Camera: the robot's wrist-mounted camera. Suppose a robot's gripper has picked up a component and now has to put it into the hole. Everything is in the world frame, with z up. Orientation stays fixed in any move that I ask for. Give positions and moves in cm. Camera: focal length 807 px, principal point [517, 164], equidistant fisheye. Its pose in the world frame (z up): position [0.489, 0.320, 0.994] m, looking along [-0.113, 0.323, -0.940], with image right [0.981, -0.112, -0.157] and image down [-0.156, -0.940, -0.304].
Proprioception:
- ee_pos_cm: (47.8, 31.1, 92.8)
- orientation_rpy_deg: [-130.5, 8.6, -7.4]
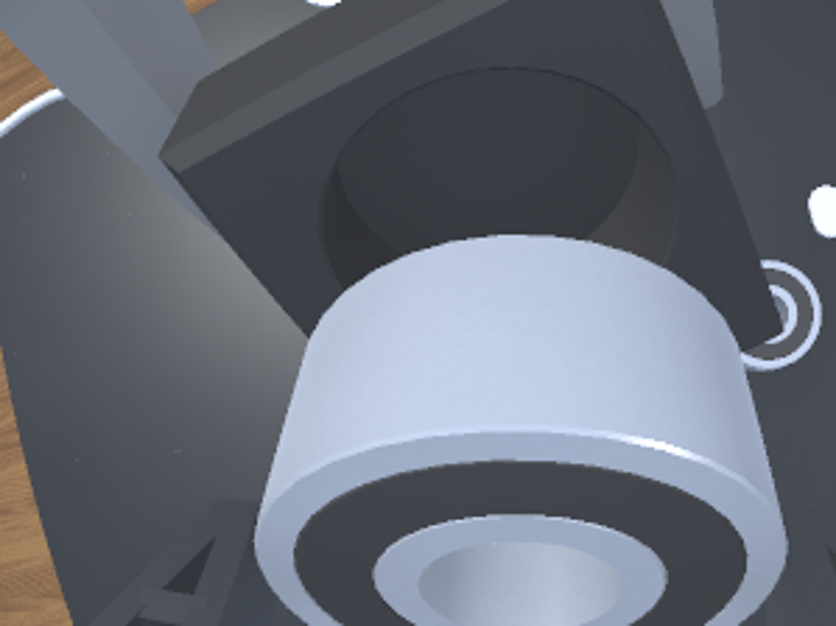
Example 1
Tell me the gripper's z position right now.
92.8
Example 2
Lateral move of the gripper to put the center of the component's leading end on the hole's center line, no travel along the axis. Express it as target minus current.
(0.1, 0.1, 0.1)
